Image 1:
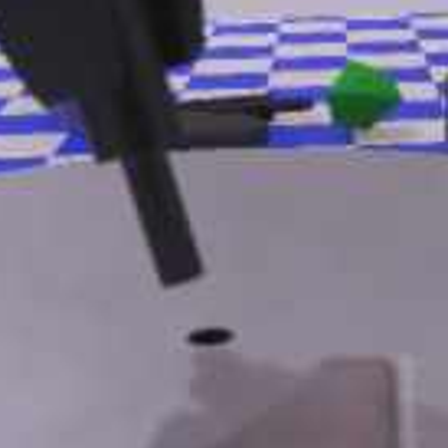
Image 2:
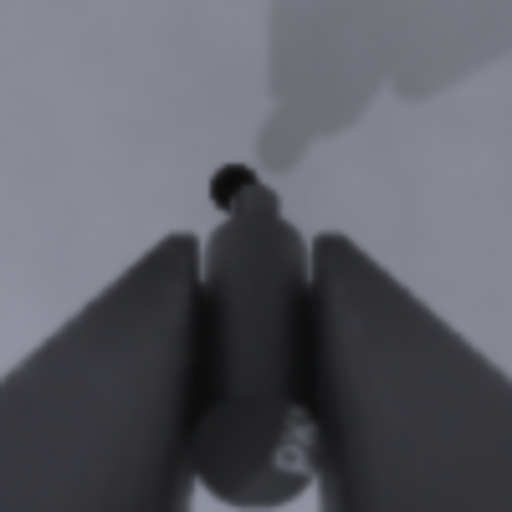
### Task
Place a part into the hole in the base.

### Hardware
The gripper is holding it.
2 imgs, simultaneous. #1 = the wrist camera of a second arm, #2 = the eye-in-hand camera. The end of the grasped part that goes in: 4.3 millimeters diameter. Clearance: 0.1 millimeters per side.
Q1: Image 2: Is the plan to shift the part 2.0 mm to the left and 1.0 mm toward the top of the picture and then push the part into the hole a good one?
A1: Not yet. Tilt the part's back end 16.2° toward the top of the picture, pivoting on its leading end. Then make that move, and guide it straight in.

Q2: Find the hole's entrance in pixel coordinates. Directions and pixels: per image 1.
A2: x=210, y=336

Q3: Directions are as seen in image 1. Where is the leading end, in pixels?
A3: x=183, y=280

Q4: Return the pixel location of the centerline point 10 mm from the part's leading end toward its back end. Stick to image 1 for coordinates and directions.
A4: x=150, y=176

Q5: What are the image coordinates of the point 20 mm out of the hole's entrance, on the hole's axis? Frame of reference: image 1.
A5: x=194, y=129

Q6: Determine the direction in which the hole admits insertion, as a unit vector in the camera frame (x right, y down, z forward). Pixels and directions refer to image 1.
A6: [0.03, 0.94, 0.35]

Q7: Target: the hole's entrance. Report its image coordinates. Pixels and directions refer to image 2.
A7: x=234, y=188

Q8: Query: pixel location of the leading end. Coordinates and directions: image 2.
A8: x=256, y=206

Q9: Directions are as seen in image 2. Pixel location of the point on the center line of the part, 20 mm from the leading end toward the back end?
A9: x=256, y=299

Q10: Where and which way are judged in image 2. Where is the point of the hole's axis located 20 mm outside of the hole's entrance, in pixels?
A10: x=227, y=207

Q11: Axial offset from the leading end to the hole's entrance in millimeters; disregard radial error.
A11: 6.2 mm

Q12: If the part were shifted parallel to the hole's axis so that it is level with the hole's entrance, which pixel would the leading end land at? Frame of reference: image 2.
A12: x=257, y=200

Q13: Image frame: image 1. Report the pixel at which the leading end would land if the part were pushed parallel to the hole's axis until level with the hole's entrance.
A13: x=188, y=342

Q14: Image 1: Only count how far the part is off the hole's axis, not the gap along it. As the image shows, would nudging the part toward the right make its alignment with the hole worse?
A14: No

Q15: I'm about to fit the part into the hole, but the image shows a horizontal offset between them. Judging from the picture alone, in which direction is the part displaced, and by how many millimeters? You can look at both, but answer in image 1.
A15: Left, 2.0 mm.

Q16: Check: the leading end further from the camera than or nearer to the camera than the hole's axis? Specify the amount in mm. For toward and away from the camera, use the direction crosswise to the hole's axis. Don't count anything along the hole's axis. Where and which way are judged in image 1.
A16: 0.9 mm nearer
